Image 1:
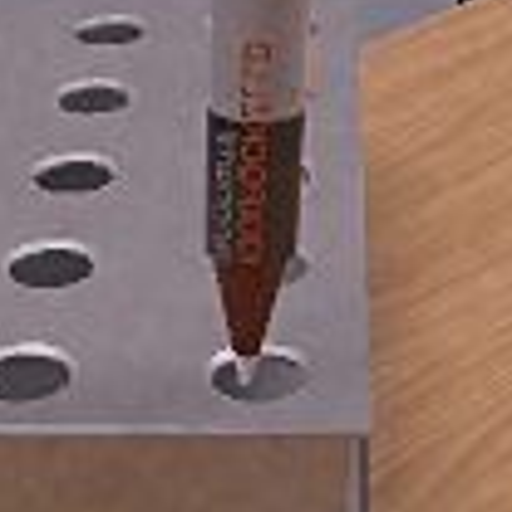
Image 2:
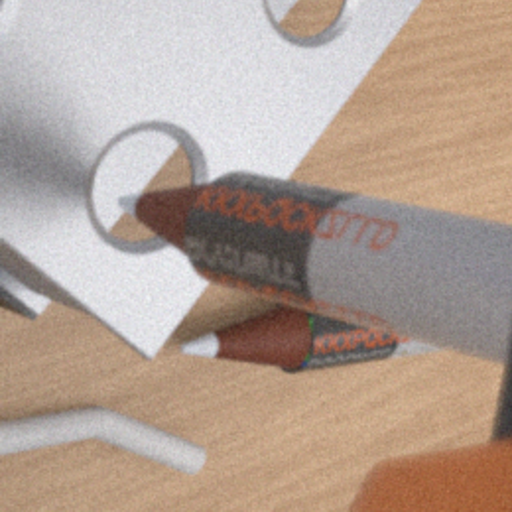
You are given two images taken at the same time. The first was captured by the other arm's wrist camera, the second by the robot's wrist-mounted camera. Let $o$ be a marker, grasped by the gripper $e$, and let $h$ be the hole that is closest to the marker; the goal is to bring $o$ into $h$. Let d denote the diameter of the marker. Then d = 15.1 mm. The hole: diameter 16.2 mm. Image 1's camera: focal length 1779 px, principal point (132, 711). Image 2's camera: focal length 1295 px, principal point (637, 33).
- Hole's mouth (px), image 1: (258, 372)
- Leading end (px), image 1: (245, 384)
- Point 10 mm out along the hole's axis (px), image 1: (258, 320)
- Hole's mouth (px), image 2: (149, 187)
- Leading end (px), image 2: (121, 201)
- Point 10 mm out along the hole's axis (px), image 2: (189, 198)
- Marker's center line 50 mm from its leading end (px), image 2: (369, 260)
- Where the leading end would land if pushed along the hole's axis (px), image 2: (120, 201)
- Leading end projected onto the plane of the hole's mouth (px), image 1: (245, 385)

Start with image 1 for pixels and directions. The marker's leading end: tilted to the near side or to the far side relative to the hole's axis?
Near side

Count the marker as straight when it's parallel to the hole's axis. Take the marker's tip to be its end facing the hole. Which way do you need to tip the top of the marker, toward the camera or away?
toward

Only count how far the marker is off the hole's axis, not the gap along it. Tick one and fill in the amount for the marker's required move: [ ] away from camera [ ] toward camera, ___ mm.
Away from camera, 4.0 mm

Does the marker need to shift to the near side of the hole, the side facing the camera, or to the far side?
far

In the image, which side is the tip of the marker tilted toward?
Left

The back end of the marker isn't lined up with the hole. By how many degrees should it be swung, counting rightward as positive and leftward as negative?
-2°

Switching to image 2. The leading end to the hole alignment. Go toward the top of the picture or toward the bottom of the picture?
Up

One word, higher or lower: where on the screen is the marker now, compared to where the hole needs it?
lower
